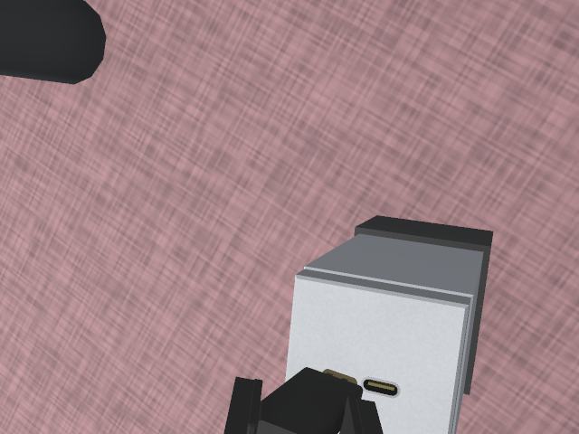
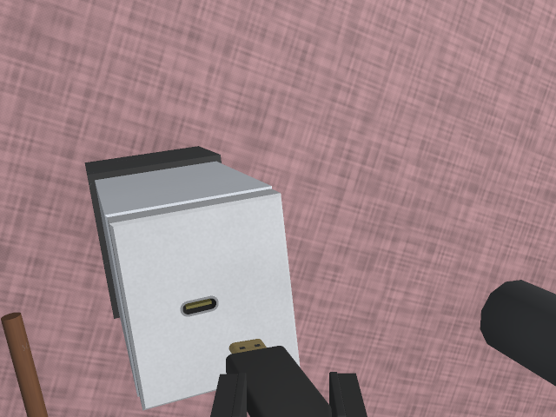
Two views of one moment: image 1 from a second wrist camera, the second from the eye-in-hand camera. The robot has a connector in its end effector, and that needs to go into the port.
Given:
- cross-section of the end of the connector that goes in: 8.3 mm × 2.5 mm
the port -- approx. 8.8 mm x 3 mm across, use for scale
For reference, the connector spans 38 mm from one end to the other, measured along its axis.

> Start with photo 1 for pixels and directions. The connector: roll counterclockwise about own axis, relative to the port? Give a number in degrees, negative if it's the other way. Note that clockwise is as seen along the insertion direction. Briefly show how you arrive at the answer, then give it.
Across its tip, its midline runs from [323, 372] to [357, 384]
Matched to the port, that would run from [323, 374] to [357, 382]
So it's rolled about 6° clockwise
Answer: -6

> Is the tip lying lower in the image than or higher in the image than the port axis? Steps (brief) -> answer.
Tip at [340, 378], port at [380, 387]
Gap along the axis ≈ 14.8 mm
Pushed straight in, it lands at [355, 357]
Its miss has a component of 26.8 px up in the image
Scale that way ≈ 3.85 px/mm
Offset = 26.8 / 3.85 = 7.0 mm
Answer: Higher

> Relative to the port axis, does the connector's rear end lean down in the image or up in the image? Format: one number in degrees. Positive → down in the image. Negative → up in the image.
-5

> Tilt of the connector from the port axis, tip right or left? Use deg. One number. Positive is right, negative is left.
1

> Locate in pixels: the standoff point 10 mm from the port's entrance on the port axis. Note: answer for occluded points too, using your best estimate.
[372, 403]

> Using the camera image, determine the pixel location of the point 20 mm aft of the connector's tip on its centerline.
[312, 404]

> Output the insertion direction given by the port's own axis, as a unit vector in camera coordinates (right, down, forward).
[0.33, -0.11, 0.94]

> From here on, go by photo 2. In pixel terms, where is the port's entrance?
[199, 306]

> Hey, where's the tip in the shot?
[245, 344]

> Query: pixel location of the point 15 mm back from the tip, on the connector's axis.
[267, 377]

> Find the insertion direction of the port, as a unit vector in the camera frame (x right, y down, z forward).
[-0.33, -0.18, 0.93]

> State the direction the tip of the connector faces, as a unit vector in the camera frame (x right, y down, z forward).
[-0.36, -0.26, 0.90]

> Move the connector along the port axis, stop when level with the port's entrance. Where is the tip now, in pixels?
[229, 322]

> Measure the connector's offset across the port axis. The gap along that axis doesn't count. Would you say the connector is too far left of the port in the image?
No

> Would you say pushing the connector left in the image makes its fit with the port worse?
No

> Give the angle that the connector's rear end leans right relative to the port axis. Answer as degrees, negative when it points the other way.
2

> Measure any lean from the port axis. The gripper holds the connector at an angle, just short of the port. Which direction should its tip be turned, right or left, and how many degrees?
Right, 2 degrees
